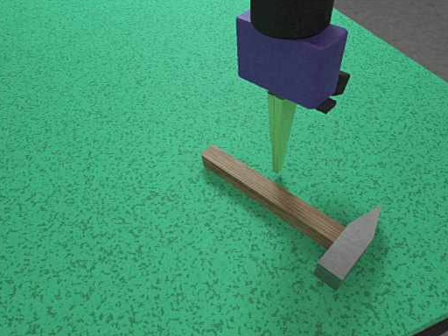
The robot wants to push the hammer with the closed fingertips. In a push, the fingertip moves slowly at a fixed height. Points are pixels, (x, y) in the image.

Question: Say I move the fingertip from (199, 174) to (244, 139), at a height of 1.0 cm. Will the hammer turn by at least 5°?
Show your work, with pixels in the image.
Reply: In the image, it goes mostly right.
The center of mass is at (338, 241).
The push's line passes above the center of mass.
Pushing right, above the center of mass, turns it clockwise.
Answer: Yes
